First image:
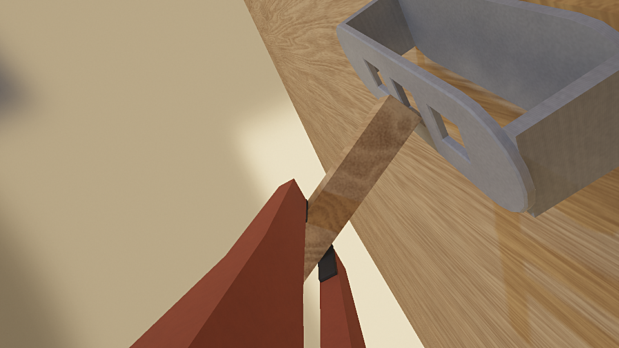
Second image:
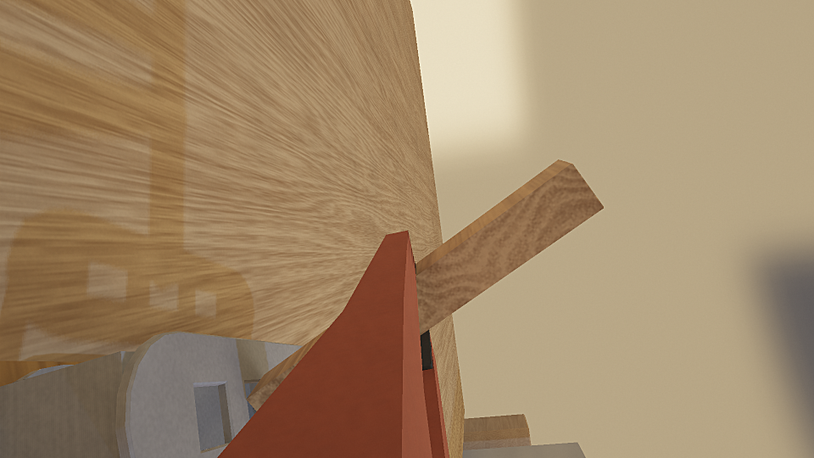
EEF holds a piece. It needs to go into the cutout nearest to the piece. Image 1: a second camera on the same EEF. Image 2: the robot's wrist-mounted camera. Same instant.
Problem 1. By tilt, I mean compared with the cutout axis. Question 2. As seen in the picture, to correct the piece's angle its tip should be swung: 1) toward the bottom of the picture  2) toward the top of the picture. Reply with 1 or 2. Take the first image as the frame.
1
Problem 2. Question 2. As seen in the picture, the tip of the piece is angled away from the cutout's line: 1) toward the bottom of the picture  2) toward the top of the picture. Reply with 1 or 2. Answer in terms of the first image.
2
